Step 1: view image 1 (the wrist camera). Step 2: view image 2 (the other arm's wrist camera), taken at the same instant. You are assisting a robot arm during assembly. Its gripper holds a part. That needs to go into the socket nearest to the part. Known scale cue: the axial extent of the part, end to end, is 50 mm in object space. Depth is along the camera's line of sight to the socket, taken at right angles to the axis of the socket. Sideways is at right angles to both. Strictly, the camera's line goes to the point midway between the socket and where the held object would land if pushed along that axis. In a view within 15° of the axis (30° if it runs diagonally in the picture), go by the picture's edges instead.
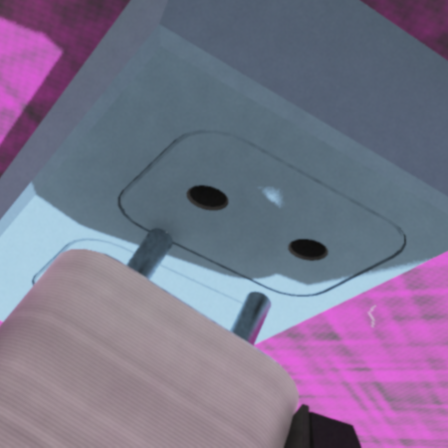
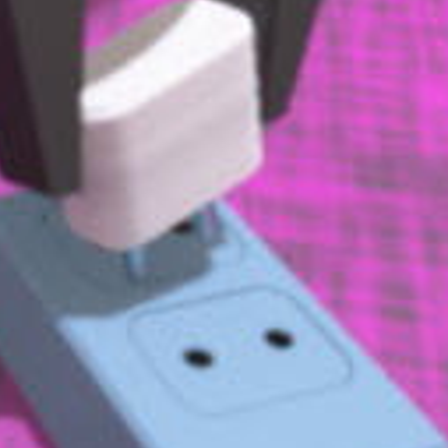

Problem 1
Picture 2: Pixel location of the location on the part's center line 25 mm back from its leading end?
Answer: [158, 160]
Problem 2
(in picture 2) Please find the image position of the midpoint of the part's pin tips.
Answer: [172, 256]
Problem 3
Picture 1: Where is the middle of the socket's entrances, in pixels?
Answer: [259, 224]
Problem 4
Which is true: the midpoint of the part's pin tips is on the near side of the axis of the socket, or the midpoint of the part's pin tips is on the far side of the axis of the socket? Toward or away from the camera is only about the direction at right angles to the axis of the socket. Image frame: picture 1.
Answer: far side
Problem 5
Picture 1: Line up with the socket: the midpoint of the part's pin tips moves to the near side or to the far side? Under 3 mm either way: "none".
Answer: near side
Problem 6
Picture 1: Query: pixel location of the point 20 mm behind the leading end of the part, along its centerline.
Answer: [159, 359]
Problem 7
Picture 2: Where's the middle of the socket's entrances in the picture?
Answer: [142, 233]
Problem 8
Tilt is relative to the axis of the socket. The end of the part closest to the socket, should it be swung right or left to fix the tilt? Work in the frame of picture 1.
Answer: It should be swung left.
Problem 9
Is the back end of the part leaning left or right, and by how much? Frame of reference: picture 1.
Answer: Left, 12°
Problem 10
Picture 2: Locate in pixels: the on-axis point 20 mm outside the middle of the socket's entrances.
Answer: [163, 158]
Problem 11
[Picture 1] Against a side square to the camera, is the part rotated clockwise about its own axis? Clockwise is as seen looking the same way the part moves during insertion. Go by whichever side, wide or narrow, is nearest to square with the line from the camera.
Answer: yes
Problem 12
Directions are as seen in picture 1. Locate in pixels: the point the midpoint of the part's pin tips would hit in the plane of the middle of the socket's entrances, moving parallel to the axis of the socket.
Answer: [214, 251]
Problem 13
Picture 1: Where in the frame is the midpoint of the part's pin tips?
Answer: [210, 268]
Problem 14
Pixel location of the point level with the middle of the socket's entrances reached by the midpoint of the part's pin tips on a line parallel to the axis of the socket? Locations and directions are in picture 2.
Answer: [168, 267]
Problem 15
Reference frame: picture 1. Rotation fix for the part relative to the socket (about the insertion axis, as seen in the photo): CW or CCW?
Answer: CW
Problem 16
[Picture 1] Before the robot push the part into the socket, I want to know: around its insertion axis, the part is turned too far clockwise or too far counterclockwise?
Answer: Too far counterclockwise
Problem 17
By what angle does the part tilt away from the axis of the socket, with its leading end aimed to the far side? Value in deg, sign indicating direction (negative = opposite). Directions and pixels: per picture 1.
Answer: 16
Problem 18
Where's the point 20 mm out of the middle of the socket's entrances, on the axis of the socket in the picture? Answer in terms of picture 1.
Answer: [234, 345]
